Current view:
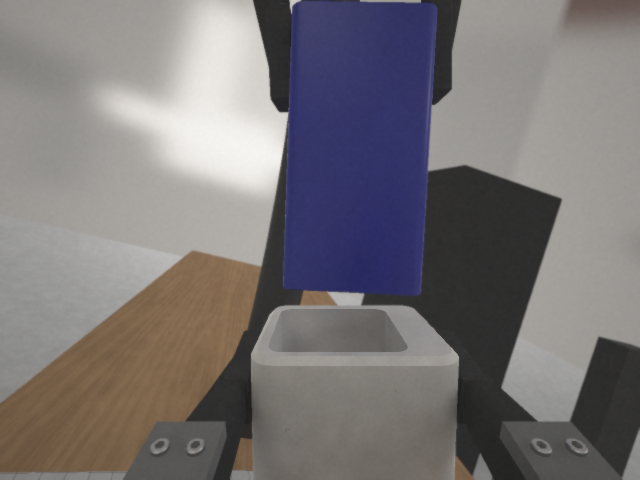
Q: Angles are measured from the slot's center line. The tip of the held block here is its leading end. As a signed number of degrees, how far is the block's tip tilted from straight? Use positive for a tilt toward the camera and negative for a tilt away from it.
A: +2°
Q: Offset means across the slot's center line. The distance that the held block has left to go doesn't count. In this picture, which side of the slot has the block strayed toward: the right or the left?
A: It has strayed toward the right.
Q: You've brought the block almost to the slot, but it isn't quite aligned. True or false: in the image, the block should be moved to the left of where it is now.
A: True
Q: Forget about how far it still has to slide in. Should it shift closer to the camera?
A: No
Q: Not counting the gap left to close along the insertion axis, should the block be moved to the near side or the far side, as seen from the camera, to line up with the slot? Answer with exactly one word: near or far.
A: far
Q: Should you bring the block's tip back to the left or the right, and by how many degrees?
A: The right, 2°
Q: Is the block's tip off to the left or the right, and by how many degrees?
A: The left, 2°
